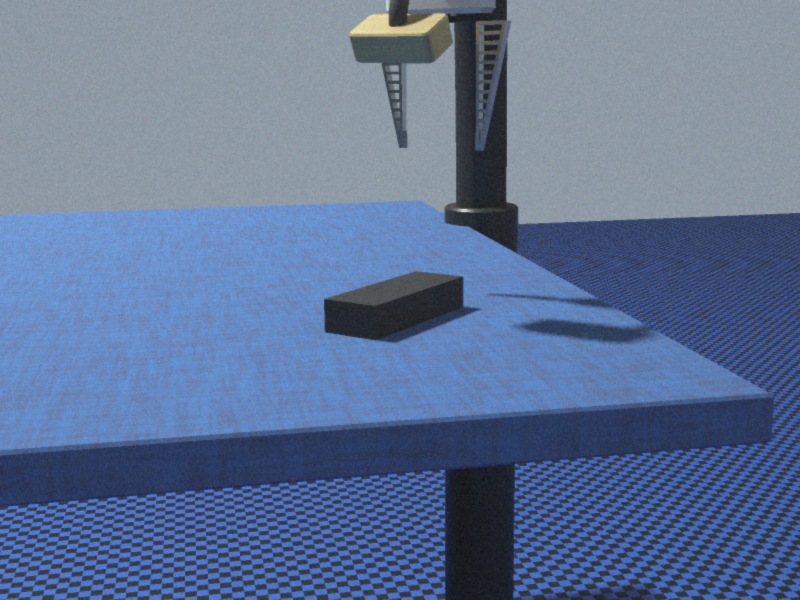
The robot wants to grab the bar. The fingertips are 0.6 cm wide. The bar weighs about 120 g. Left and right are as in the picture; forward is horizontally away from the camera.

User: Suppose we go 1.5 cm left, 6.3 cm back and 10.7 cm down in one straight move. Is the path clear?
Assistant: Yes.
